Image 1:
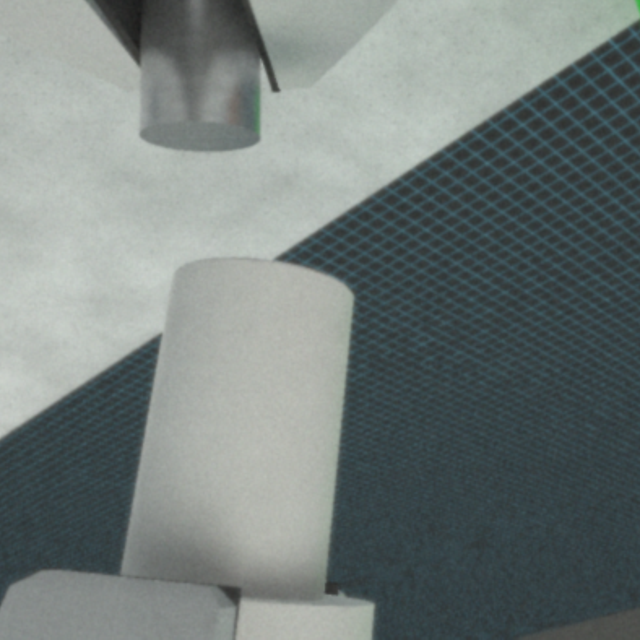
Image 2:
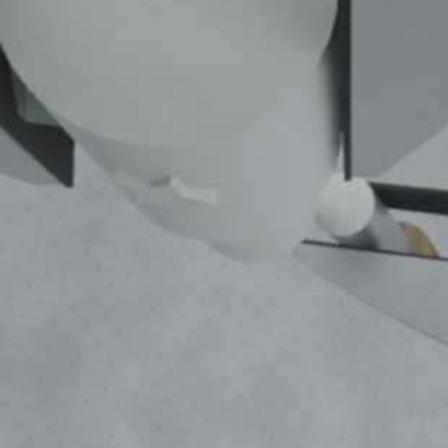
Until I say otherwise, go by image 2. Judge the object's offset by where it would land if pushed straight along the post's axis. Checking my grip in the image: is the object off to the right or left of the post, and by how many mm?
Left, 8.9 mm
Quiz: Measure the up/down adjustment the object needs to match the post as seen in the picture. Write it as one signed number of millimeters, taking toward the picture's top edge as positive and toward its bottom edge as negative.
+2.6 mm
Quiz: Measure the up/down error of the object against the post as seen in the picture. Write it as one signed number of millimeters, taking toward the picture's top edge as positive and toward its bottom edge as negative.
-2.6 mm
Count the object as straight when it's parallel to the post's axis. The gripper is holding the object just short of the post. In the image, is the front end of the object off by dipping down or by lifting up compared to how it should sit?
down
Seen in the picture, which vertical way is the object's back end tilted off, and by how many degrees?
Up, 4°
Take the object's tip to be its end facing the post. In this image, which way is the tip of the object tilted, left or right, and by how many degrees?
Left, 13 degrees
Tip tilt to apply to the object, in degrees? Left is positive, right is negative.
-13°
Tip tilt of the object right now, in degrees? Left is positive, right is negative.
+13°
